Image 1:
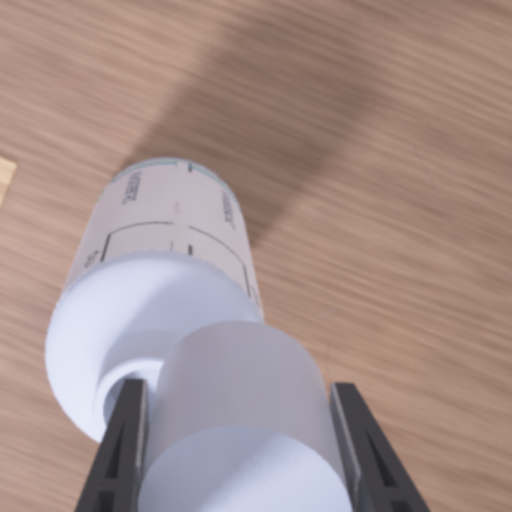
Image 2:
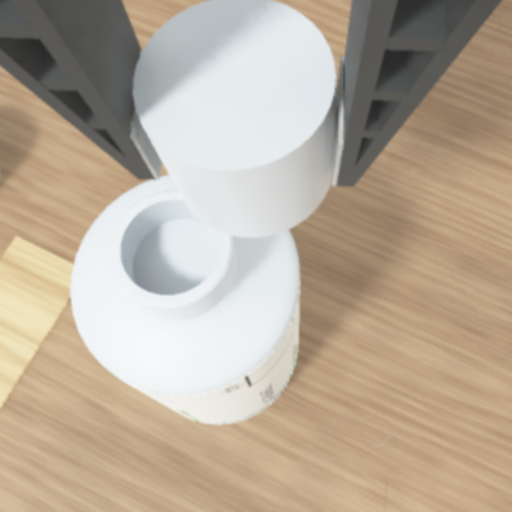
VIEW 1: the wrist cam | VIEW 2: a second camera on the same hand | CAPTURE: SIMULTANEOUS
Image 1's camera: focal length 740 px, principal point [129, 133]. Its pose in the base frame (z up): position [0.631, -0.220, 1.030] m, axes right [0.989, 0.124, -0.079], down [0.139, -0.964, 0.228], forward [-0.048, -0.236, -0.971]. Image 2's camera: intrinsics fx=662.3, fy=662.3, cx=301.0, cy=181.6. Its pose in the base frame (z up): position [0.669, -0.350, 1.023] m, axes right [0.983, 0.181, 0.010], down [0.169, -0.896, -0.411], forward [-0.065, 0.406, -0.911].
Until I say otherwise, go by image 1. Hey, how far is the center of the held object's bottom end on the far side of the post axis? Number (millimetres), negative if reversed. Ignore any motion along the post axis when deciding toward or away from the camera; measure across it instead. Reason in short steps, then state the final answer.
Image 1: leading end at [239, 395], post at [152, 413]
Image 2: leading end at [254, 162], post at [170, 246]
Let g be the gap along the axis, d the offset away from image 1's camera, and s the offset to the right in image 1
s ≈ 17.1 mm
In image 1 it looks -4.7 mm out along the axis: 0.56 g + 0.83 d - 0.08 s = -4.7
In image 2 it looks 6.8 mm out along the axis: 0.37 g - 0.79 d - 0.49 s = 6.8
Solving: g = 13.3 mm, d = -13.0 mm
So: -13.0
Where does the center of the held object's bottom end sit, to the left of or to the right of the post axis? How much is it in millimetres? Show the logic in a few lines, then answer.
Leading end at [239, 395], post at [152, 413]
Gap along the axis ≈ 13.2 mm
Pushed straight on, it lands at [235, 357]
Its miss has a component of 84.0 px to the right
Scale that way ≈ 4.92 px/mm
Offset = 84.0 / 4.92 = 17.1 mm
So: Right, 17.1 mm
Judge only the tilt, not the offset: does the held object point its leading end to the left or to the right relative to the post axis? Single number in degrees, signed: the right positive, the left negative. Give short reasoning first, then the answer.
Leading end at [239, 395]
20 mm back along its center line: [241, 469]
If it were straight, that would be at [248, 467]
The difference has a component of 6.4 px to the left
At about 6.41 px/mm, that's 6.4 / 6.41 = 1.0 mm
Its tail end leans asin(1.0 / 20) = 3° that way, so its leading end points to the right
So: 3
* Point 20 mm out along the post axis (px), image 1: [146, 479]
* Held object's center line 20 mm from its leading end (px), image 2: [242, 111]
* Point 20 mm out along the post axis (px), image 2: [151, 209]
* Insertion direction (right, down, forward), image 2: [-0.01, 0.41, 0.91]
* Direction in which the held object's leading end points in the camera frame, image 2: [0.04, 0.39, 0.92]
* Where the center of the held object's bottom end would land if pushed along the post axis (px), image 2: [258, 189]
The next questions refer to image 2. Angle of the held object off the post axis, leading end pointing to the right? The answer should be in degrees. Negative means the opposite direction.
3
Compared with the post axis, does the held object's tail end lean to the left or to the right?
Left
